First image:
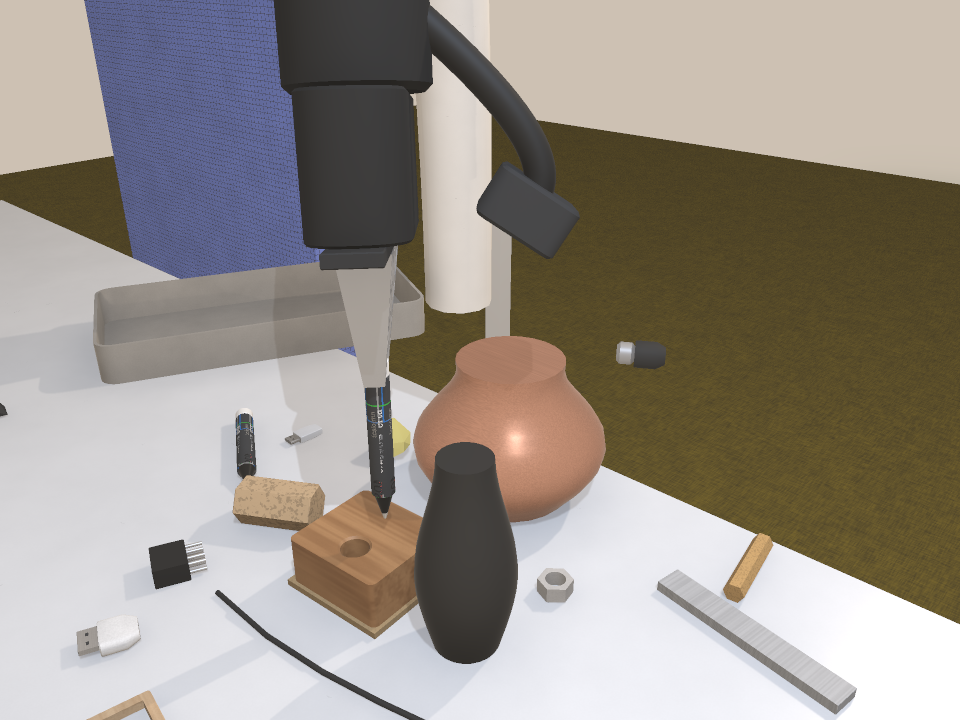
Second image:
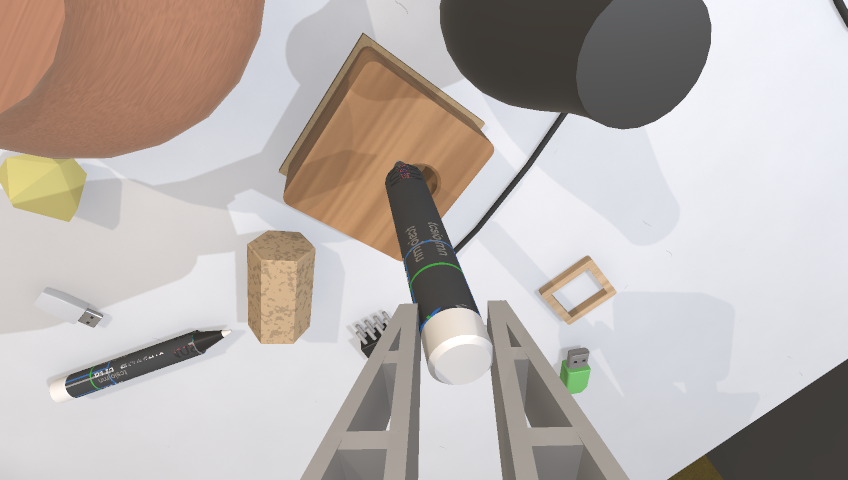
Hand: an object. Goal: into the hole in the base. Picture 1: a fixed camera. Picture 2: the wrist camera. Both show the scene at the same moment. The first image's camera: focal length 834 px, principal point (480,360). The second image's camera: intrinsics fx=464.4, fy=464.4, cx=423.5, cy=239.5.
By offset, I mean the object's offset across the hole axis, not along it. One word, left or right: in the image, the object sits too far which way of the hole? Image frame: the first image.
right
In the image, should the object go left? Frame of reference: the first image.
Yes
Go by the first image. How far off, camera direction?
5.6 mm too far from the camera.
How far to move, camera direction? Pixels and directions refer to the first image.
5.6 mm toward the camera.
